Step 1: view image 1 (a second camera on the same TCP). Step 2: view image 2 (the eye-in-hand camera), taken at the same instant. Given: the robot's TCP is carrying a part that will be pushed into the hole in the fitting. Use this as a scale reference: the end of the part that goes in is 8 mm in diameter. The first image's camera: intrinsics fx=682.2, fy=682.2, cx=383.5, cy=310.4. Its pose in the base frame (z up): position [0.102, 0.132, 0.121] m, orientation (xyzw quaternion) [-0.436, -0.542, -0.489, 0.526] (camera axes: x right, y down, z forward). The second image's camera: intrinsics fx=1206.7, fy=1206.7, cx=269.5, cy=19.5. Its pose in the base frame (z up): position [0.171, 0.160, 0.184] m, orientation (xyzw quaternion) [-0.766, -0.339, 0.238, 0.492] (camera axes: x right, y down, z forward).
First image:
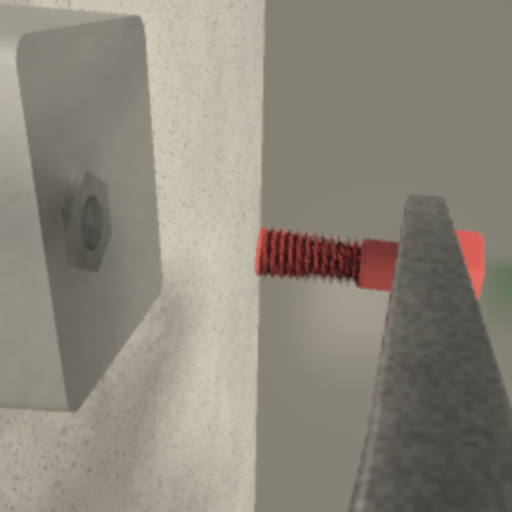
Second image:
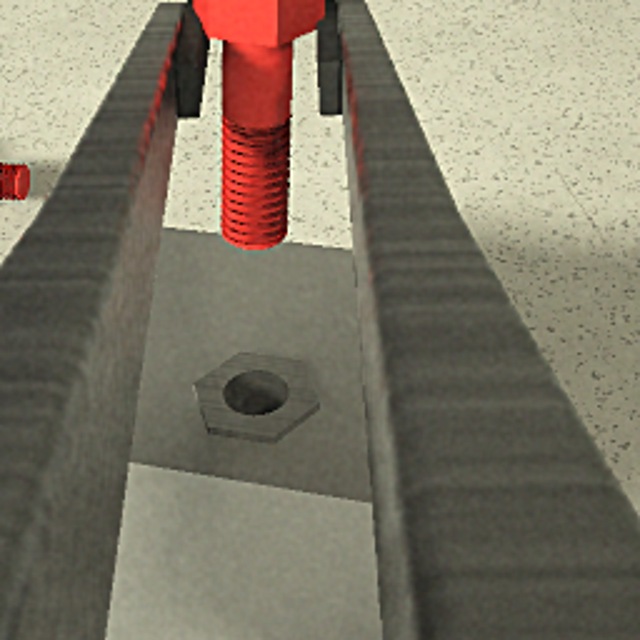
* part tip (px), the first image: (259, 251)
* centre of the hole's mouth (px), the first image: (92, 223)
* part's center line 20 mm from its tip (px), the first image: (388, 266)
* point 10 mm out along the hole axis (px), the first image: (157, 228)
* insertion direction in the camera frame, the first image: [-1.00, -0.07, -0.03]
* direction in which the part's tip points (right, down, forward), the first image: [-0.99, -0.11, -0.06]
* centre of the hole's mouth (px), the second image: (255, 392)
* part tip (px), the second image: (254, 232)
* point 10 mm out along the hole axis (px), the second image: (253, 328)
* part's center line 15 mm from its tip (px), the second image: (256, 118)
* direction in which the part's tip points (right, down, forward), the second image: [-0.02, 0.92, 0.40]
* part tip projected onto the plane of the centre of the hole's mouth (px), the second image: (262, 408)
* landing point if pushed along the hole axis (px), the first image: (86, 238)
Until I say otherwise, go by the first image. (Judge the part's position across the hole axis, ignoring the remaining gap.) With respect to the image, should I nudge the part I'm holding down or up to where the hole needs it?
up
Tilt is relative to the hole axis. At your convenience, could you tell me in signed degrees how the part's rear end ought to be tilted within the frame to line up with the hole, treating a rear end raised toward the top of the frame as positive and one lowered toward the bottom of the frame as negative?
+2°
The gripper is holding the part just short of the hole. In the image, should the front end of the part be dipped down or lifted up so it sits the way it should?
down
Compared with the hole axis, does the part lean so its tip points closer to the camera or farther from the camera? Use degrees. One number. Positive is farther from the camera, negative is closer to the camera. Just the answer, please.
-2
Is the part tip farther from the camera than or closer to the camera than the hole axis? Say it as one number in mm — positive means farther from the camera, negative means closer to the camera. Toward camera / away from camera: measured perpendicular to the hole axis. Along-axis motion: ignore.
-1.9
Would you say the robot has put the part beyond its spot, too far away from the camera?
No
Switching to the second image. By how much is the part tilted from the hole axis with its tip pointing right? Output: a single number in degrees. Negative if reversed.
-3
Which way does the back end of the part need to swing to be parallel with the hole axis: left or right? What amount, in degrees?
3° left
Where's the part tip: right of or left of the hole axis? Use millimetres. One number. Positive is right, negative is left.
0.7
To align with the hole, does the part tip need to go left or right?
left
